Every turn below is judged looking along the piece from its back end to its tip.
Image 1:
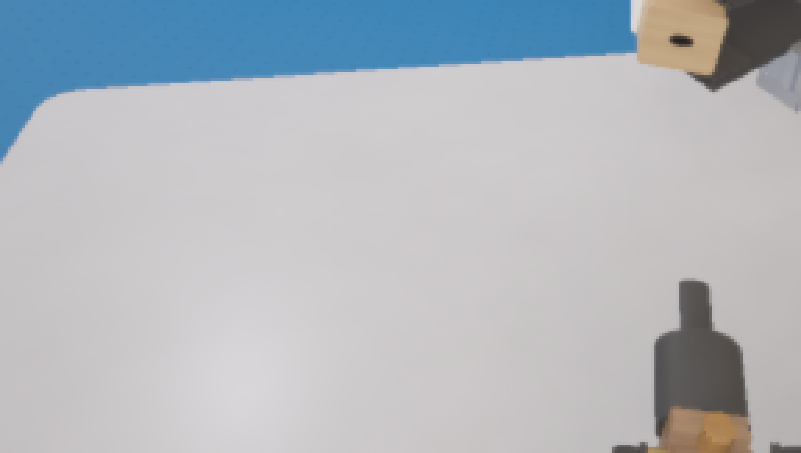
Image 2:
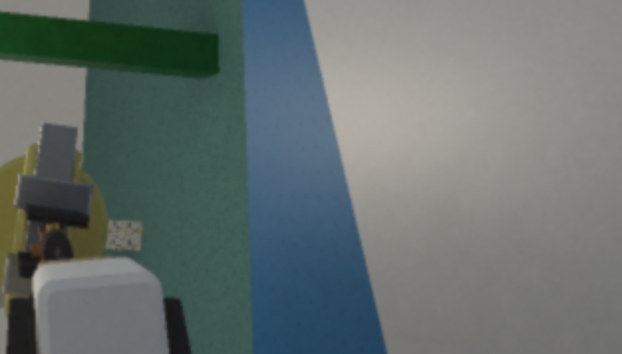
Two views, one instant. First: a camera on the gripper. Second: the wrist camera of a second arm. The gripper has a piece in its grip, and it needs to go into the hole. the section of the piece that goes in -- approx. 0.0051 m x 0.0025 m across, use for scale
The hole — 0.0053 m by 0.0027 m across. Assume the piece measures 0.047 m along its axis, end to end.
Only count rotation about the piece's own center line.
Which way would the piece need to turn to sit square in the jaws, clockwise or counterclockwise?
counterclockwise
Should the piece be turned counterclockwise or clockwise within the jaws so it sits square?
counterclockwise
